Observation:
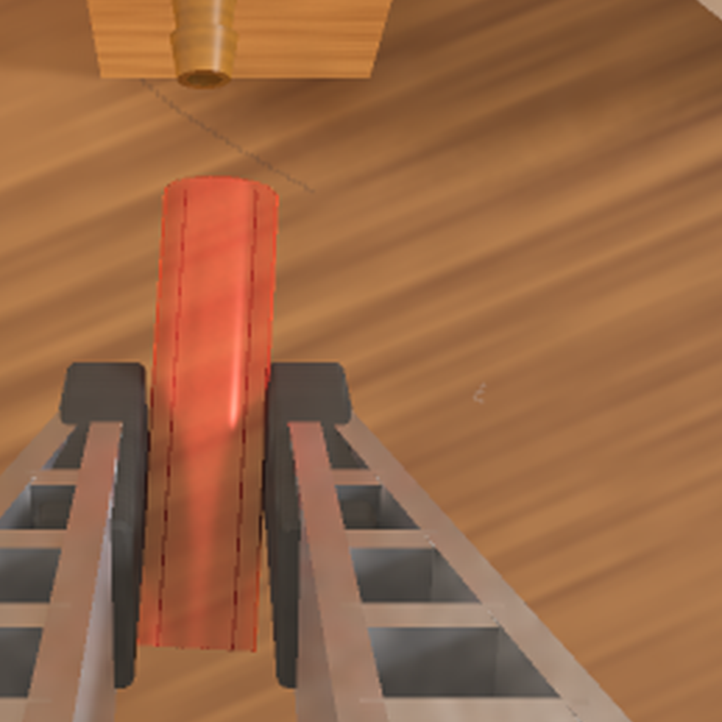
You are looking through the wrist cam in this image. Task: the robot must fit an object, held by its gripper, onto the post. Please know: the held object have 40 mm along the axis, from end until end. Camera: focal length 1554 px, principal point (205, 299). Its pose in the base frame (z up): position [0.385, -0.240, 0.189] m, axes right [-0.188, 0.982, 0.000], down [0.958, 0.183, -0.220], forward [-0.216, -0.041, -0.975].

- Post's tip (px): (204, 79)
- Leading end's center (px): (221, 191)
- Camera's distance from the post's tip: 13.9 cm

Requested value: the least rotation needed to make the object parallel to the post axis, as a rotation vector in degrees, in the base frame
[0, 0, 3]

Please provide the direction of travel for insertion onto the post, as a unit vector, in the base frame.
[-0.98, -0.19, 0.00]

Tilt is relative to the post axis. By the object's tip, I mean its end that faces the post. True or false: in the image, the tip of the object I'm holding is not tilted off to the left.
True
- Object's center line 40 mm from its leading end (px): (195, 643)

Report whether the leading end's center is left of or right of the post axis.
Right

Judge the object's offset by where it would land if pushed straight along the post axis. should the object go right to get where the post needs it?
no
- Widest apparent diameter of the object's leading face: 114 px
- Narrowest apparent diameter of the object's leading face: 32 px

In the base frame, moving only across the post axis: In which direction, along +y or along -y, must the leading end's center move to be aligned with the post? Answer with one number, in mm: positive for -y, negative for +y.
1.5

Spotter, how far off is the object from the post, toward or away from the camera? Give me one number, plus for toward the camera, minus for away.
-5.1 mm
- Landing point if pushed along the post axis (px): (221, 99)
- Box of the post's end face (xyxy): [177, 69, 230, 89]
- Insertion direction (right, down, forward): [0.00, -0.98, 0.22]
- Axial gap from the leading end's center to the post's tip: 8.8 mm
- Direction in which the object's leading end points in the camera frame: [0.06, -0.97, 0.22]
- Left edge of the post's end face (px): (176, 79)
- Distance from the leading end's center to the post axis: 5.3 mm
